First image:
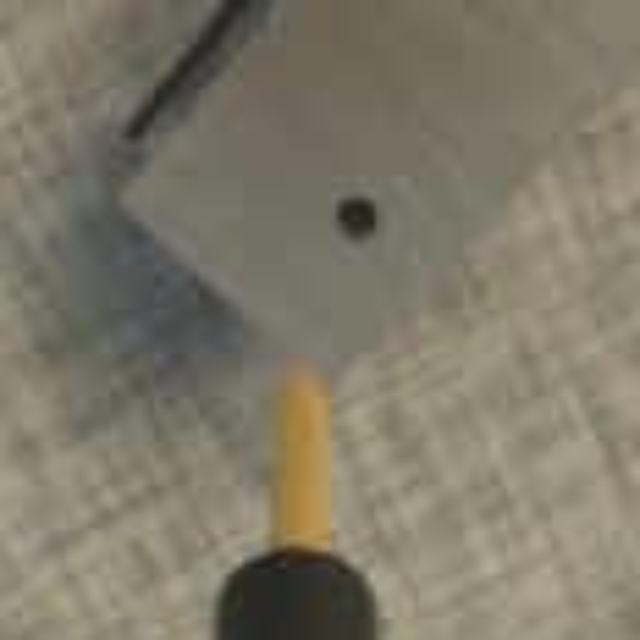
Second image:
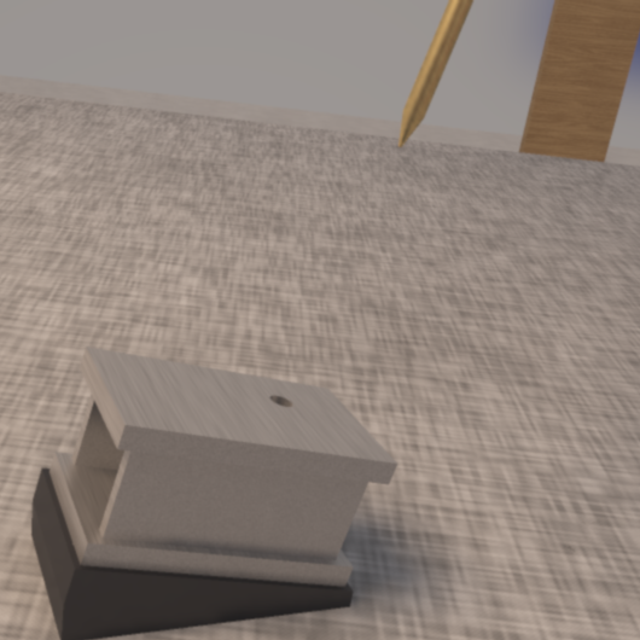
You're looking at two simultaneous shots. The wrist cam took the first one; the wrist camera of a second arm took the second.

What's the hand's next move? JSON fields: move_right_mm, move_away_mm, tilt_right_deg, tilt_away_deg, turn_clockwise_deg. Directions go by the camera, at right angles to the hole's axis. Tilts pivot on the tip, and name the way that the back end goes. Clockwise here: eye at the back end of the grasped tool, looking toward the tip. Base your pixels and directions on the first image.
{"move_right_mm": 5.6, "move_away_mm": 4.3, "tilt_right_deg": 0, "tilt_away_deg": -8, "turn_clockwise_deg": 0}

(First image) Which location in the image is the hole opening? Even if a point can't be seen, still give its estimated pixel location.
(356, 219)

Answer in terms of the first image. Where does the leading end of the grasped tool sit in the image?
(301, 366)

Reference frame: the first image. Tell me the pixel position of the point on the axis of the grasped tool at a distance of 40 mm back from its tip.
(295, 623)

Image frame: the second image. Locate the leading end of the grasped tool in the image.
(399, 146)

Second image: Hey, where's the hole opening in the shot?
(281, 401)

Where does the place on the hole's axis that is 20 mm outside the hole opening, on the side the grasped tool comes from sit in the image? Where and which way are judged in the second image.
(312, 318)

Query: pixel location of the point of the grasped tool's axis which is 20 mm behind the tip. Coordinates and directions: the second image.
(442, 45)

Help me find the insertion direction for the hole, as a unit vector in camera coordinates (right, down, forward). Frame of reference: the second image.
[-0.30, 0.89, 0.34]

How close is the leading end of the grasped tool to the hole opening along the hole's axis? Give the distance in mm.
59.4 mm

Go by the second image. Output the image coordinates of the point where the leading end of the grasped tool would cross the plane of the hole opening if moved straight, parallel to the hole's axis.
(296, 416)

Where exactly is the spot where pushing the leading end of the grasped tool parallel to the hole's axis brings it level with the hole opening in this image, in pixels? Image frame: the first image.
(309, 183)

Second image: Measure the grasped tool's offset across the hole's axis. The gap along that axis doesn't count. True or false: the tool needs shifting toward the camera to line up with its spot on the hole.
False

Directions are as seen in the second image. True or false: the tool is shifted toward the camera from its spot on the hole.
True

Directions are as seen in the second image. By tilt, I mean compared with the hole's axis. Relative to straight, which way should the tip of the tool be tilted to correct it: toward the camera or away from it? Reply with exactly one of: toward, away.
away

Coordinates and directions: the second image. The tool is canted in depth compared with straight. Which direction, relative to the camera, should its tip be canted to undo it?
Away from the camera
